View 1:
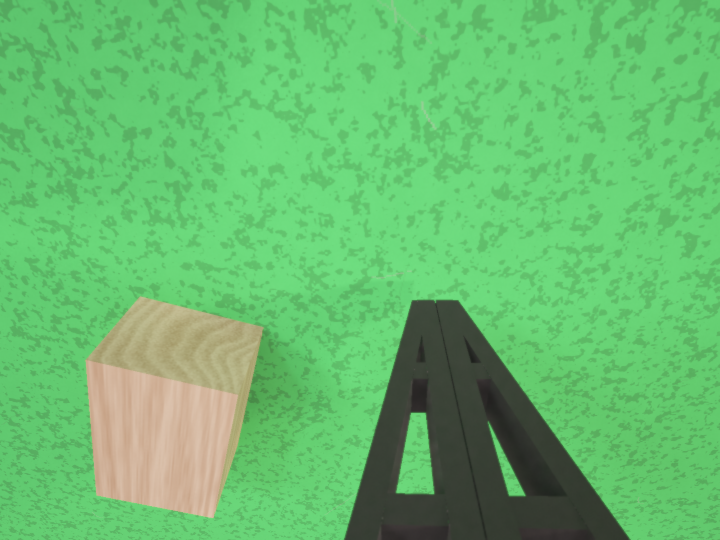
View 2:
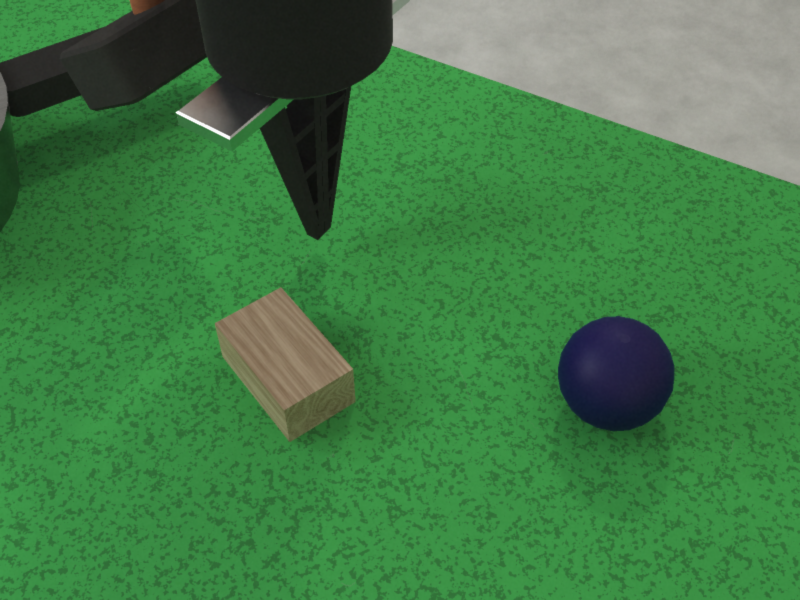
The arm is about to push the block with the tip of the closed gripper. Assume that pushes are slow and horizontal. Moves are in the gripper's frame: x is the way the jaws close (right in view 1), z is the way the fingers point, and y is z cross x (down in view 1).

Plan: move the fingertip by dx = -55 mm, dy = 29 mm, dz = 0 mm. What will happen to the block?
It slides, and turns counterclockwise by about 20° (seen from above).
